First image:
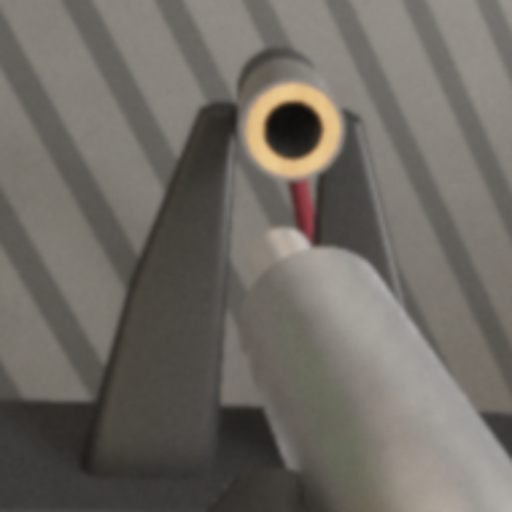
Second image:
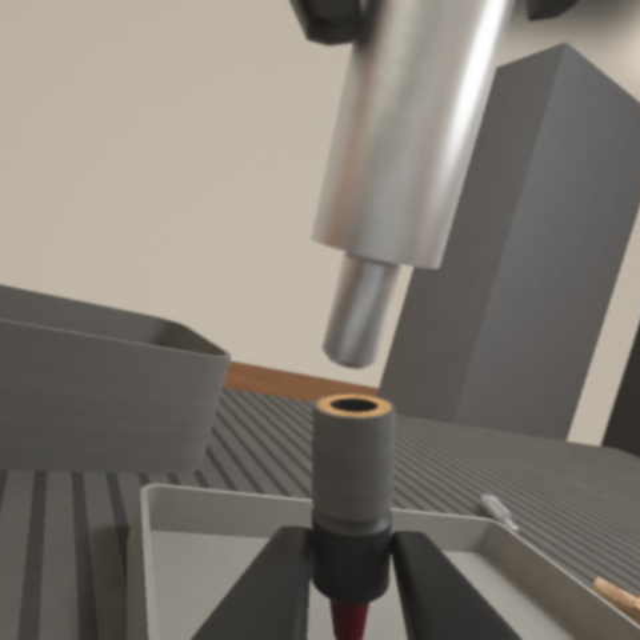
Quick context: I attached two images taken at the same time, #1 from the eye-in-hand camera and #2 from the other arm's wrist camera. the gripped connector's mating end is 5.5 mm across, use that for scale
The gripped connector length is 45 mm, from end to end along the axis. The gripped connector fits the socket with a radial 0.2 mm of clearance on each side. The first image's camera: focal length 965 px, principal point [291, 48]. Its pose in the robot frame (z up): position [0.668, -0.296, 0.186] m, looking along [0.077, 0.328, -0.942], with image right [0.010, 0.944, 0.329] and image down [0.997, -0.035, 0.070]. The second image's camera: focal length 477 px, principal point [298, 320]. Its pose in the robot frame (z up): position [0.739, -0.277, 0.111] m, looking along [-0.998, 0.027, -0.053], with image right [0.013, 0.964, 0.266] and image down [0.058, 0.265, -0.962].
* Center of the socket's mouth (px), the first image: [293, 130]
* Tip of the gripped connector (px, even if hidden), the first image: [277, 252]
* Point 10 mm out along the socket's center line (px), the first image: [302, 156]
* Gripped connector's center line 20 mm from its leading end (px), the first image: [350, 386]
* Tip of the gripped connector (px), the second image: [346, 361]
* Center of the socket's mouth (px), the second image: [353, 405]
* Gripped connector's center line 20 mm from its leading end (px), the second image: [398, 152]
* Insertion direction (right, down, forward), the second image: [-0.01, 0.99, 0.12]
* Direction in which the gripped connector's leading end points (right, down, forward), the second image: [-0.20, 0.95, 0.25]
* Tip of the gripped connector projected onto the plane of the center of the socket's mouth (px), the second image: [345, 432]
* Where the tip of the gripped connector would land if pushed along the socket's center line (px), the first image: [272, 226]
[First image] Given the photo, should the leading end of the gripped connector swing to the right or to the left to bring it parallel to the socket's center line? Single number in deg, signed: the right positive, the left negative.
9
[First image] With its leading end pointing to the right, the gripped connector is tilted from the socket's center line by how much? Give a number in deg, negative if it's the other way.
-9
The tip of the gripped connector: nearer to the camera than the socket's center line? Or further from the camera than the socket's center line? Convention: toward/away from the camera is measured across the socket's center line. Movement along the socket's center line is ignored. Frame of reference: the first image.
Further
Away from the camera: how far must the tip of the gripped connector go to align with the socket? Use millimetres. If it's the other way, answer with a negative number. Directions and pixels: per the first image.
-9
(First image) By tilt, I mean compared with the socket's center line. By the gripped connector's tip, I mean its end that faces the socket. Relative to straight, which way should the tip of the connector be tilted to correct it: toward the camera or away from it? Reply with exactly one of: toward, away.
away
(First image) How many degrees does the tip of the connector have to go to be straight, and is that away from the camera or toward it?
11°, away from the camera
